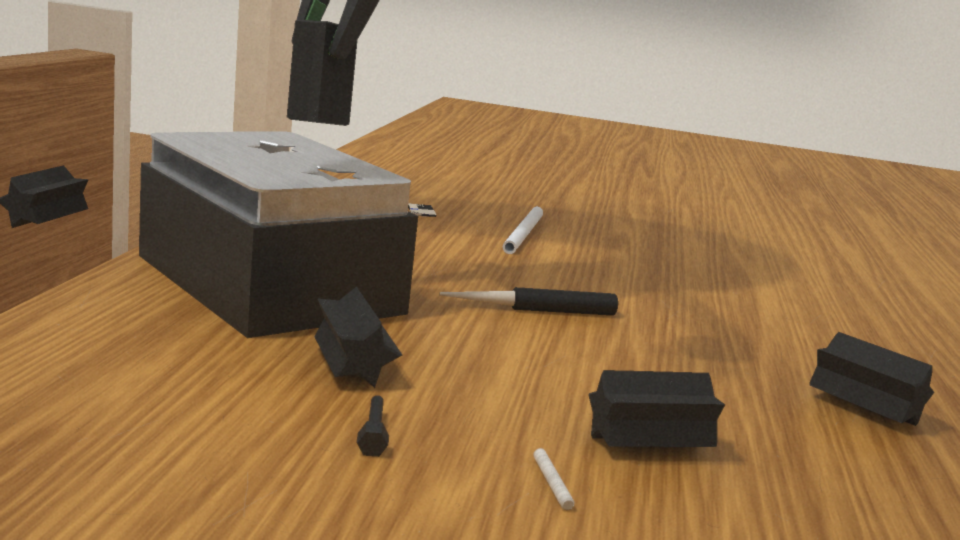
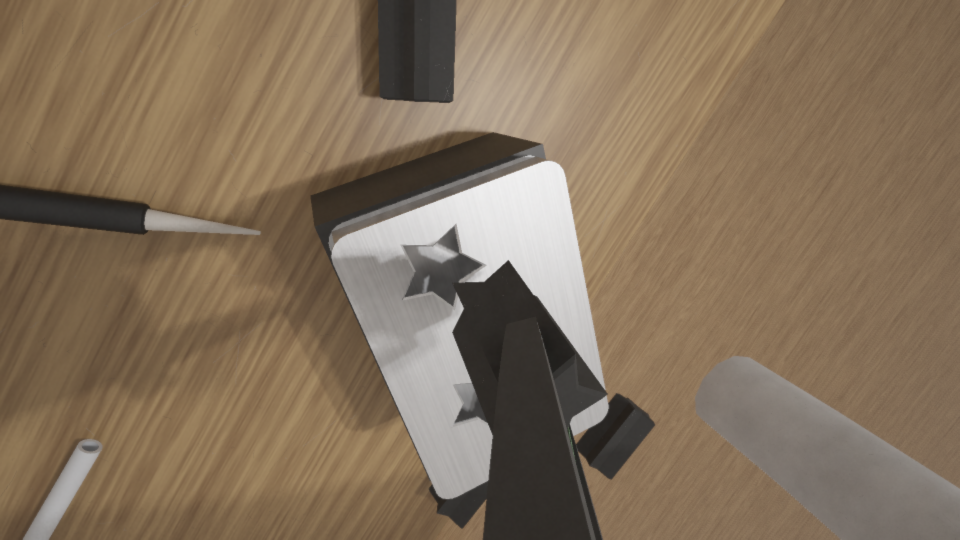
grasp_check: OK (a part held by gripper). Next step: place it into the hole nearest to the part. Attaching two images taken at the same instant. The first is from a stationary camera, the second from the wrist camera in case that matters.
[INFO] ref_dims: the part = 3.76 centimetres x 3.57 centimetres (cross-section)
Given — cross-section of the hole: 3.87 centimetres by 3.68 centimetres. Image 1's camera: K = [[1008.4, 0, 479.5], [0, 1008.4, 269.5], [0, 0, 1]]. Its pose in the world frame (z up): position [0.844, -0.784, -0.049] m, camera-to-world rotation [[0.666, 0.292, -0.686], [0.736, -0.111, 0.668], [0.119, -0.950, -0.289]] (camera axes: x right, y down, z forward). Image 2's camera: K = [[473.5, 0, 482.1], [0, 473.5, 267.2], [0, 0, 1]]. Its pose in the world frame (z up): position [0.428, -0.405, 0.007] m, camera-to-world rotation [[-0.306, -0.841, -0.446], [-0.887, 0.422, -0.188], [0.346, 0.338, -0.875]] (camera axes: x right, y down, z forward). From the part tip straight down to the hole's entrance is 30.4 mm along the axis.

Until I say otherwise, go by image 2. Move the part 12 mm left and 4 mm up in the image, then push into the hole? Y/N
No. Swing the part's back end 3 degrees right and 9 degrees up in the image, pivoting on its leading end. Roll it 3 degrees clockwise, as seen from its back end. Then make that move, and guide it straight in.
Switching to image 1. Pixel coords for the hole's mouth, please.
[335, 173]
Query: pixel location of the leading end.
[318, 122]
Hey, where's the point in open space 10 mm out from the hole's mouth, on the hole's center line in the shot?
[336, 157]
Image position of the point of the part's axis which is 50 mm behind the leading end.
[325, 39]
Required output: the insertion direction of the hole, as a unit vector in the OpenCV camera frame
[-0.12, 0.95, 0.29]
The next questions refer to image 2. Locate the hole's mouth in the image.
[440, 269]
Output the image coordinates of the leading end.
[490, 301]
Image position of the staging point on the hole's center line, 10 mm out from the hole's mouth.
[447, 277]
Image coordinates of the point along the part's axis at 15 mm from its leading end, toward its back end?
[502, 322]
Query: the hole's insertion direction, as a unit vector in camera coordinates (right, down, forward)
[-0.35, -0.34, 0.88]
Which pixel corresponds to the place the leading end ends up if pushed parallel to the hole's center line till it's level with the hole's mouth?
[466, 274]
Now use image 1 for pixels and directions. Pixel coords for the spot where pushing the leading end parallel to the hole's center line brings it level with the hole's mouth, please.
[314, 171]
